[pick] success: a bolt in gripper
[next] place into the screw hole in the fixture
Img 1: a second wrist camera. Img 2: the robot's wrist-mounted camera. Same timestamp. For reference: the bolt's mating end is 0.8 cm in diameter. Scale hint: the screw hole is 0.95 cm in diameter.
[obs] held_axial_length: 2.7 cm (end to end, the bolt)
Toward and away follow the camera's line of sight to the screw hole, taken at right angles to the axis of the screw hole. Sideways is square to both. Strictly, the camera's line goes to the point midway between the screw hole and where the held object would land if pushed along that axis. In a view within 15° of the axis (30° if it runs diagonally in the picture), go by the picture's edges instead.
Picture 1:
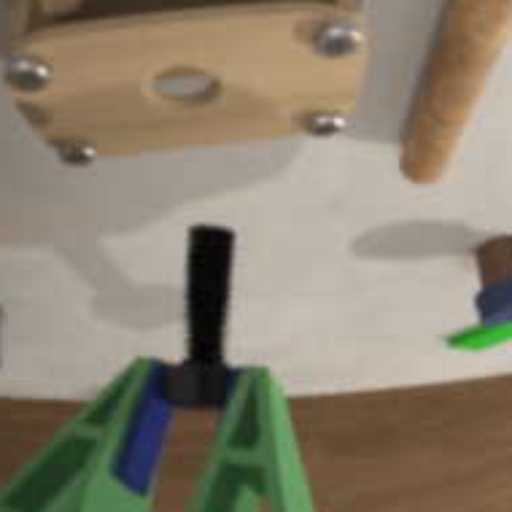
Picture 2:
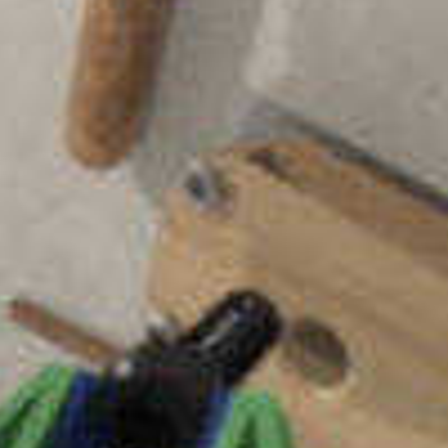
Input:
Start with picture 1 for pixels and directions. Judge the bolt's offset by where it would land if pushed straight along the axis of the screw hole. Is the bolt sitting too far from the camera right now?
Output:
Yes

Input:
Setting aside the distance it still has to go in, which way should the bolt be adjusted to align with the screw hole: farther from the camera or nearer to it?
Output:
Nearer

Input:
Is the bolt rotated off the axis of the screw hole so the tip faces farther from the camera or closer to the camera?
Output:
closer

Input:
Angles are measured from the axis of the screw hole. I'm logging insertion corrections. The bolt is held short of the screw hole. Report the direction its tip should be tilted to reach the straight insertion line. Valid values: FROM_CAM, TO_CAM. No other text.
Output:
FROM_CAM

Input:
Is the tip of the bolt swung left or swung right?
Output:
It's swung right.

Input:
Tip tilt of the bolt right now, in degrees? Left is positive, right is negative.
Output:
-11°
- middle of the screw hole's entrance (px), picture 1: (181, 89)
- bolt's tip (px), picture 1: (212, 229)
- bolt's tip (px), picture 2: (250, 320)
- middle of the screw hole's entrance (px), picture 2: (315, 358)
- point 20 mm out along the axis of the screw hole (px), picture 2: (229, 423)
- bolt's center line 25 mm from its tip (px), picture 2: (153, 421)
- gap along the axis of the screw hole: 17.7 mm
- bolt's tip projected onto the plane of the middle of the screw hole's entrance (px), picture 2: (328, 272)
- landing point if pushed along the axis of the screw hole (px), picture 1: (204, 127)

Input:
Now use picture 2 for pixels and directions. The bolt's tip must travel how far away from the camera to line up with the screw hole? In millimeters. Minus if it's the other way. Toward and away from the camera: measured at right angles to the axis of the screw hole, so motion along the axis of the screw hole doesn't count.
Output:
9.8

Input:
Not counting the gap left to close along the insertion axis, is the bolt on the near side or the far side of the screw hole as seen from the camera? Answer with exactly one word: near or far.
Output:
near
